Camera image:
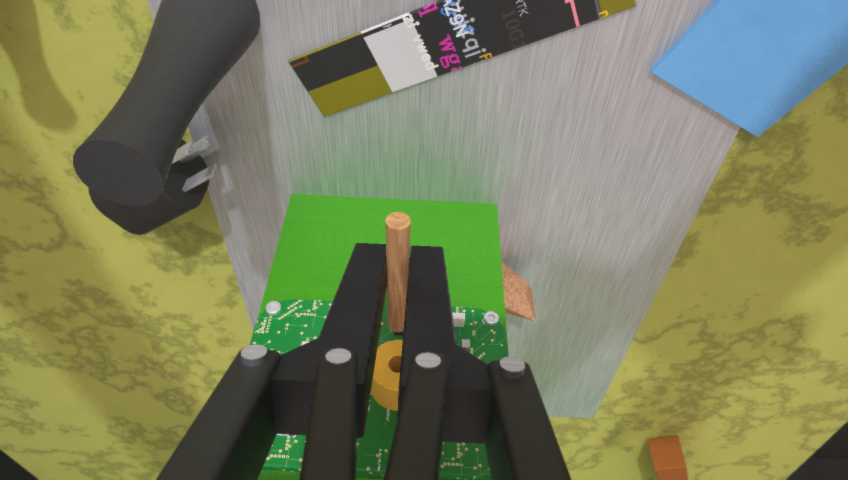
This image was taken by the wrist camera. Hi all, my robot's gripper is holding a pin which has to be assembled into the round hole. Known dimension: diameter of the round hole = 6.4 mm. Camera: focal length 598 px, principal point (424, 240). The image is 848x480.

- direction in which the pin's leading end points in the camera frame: [-0.03, 0.68, 0.73]
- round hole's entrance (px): (398, 363)
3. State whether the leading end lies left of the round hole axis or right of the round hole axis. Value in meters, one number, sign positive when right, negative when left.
-0.0002
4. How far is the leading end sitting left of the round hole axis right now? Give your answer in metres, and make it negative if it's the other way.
0.0002
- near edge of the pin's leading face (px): (397, 332)
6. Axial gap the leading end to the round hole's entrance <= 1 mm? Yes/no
no
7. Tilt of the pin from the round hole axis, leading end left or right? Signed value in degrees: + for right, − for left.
0.1
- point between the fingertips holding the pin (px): (398, 265)
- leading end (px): (397, 323)
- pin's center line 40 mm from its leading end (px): (398, 227)
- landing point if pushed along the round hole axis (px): (397, 366)
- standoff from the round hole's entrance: 0.0240 m
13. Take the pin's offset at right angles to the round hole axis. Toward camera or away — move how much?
1.1 mm away from the camera.
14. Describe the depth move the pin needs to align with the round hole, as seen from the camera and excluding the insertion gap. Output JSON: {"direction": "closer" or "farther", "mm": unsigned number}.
{"direction": "farther", "mm": 1.1}
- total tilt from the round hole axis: 0.2°
